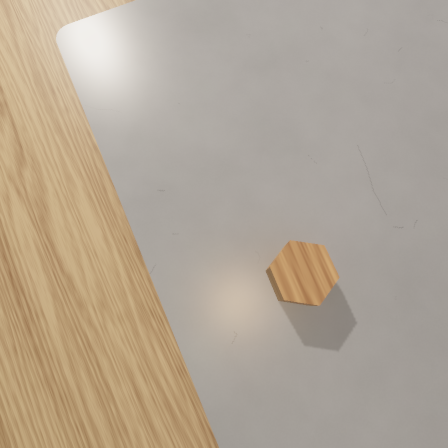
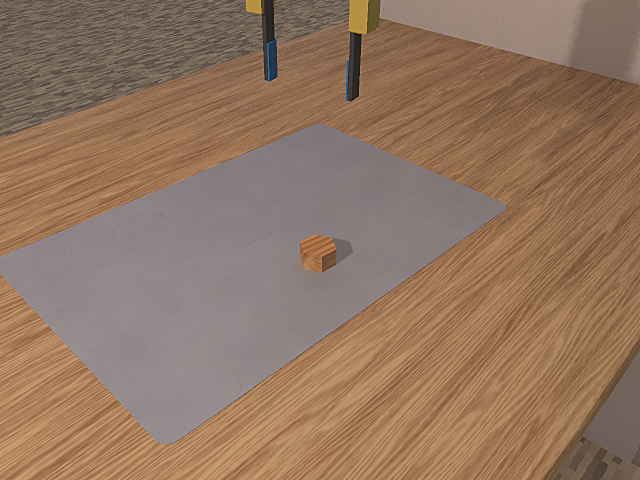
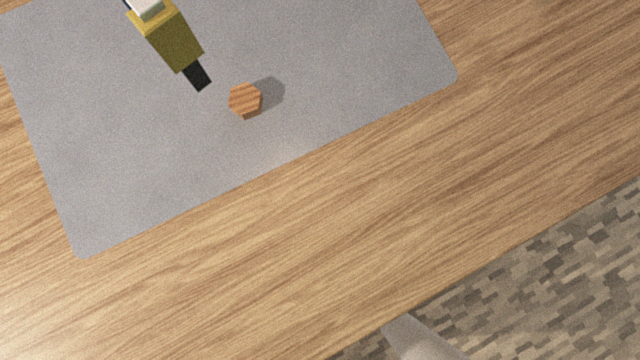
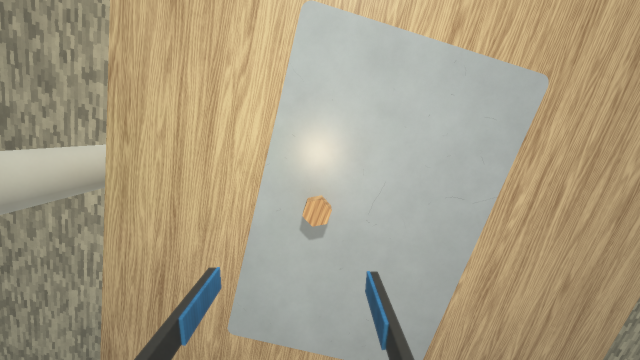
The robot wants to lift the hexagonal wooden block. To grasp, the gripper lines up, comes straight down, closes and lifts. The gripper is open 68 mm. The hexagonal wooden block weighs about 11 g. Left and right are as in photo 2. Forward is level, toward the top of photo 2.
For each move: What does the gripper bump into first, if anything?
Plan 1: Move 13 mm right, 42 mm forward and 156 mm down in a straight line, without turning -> Nothing
